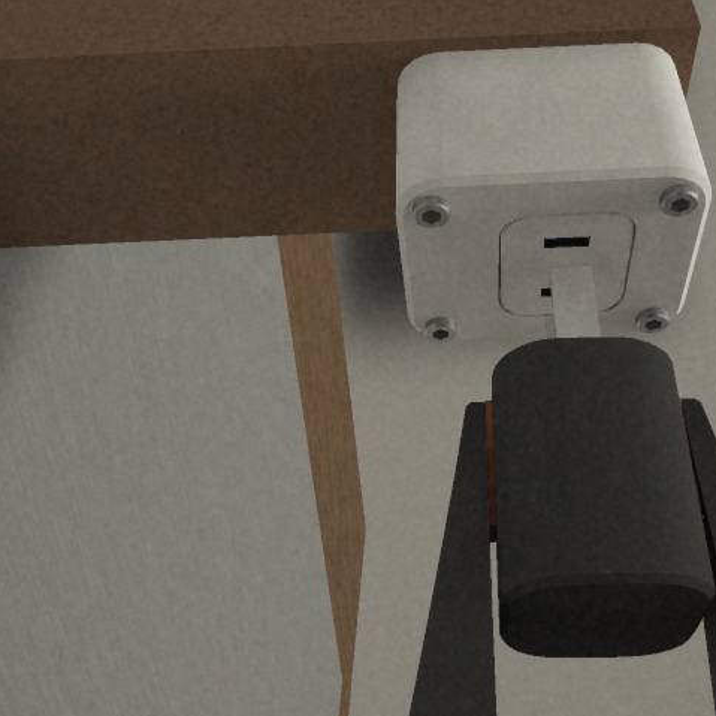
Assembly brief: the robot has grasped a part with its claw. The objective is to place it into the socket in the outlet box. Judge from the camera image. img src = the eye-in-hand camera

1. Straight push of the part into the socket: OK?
Yes. It's lined up and straight, so guide it straight in.

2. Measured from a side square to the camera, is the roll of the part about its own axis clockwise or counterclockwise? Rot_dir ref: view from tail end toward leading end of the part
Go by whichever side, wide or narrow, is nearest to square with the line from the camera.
clockwise
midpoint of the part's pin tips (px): (567,292)
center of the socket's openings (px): (564,267)
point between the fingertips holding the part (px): (580,409)
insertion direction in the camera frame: [-0.03, -0.76, 0.65]
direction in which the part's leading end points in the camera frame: [-0.01, -0.77, 0.64]
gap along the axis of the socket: 5.1 mm
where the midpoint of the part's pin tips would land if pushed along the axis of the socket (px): (563,266)
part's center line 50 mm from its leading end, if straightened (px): (612,618)
